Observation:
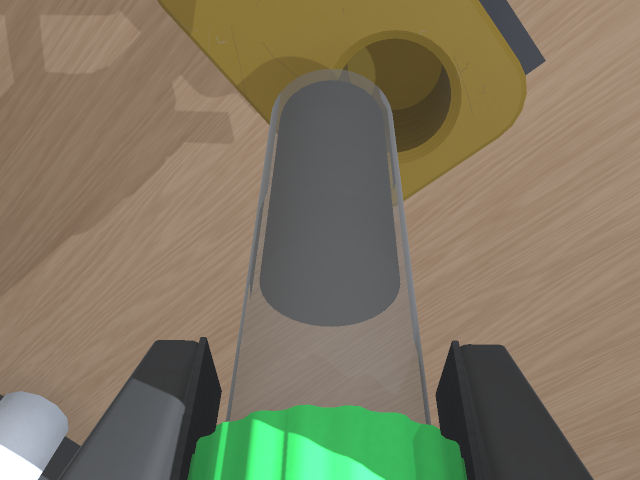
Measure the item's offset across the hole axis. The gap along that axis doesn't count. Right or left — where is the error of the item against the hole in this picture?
Left
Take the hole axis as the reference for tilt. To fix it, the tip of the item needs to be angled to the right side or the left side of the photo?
It needs to be angled to the right side.
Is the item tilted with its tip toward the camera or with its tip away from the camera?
It's tilted 14° with its tip toward the camera.
